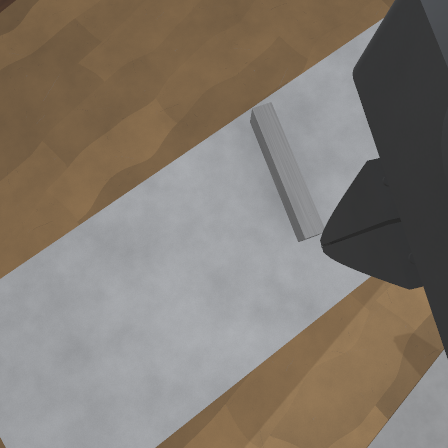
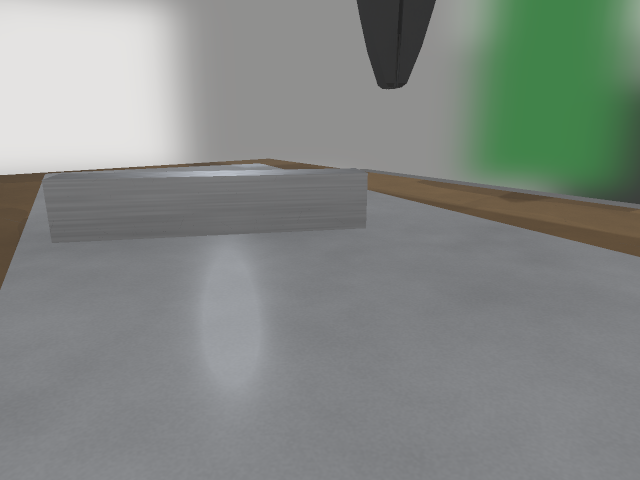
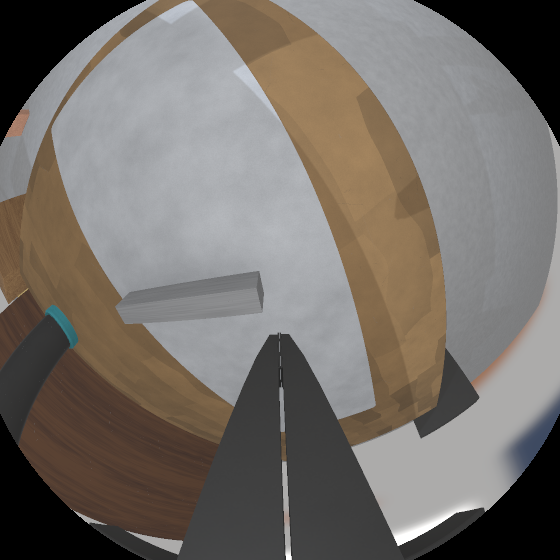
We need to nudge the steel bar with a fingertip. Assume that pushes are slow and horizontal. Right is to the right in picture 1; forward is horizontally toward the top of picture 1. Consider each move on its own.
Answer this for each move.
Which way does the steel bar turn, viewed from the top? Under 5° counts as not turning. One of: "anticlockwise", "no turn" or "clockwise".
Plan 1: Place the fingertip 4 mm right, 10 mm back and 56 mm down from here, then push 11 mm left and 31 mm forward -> no turn
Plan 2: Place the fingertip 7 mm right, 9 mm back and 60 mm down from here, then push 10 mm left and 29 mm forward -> no turn
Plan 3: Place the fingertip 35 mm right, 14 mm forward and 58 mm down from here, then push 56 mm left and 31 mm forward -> clockwise
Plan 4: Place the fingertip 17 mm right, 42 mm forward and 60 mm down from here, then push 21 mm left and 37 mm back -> clockwise
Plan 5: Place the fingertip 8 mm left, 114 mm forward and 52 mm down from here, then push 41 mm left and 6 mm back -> anticlockwise
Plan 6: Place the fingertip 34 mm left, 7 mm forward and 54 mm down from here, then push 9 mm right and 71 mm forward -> anticlockwise
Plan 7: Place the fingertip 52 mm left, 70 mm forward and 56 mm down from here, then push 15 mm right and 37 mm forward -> clockwise
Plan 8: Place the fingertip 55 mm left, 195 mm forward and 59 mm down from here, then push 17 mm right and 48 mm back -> no turn
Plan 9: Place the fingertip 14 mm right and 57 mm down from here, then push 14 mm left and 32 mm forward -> no turn
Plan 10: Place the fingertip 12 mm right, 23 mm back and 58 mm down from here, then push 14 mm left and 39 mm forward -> no turn
